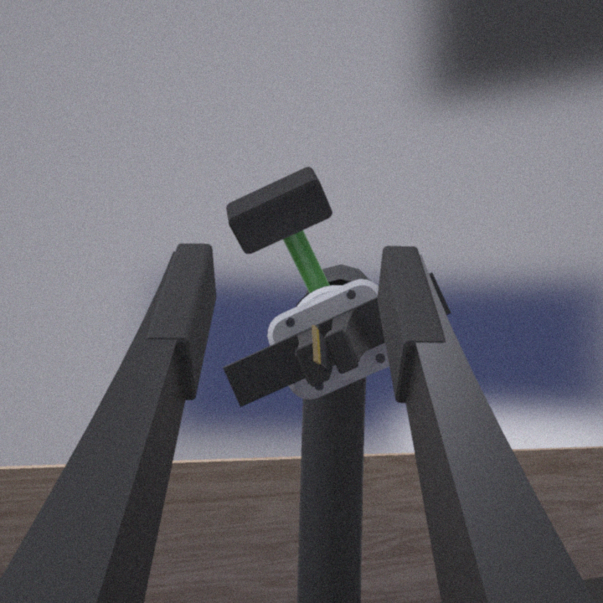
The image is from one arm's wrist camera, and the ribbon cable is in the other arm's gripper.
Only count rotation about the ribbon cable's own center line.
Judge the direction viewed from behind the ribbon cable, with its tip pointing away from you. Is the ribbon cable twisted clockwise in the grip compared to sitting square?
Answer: No
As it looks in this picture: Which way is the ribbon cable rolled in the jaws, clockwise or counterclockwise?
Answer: Clockwise
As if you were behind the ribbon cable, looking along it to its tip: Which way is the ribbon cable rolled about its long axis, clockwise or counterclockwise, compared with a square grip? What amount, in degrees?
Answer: Counterclockwise, 20°
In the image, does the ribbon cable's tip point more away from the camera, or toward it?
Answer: Toward
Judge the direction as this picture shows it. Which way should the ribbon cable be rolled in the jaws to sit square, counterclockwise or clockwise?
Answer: Counterclockwise
